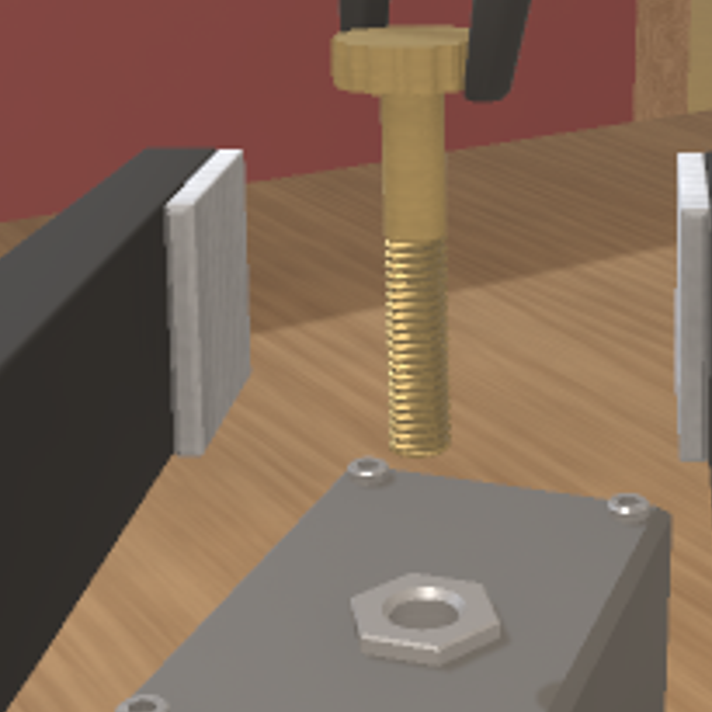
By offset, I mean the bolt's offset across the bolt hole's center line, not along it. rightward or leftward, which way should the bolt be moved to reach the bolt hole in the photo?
rightward

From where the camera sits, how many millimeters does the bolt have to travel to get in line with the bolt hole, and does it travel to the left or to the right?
0.7 mm, to the right

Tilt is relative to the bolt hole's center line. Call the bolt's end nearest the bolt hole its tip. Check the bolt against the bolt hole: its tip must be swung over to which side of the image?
Left

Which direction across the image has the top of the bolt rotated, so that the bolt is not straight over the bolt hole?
Left

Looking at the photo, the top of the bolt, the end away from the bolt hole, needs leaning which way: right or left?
right

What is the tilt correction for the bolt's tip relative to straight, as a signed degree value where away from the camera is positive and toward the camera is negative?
+3°
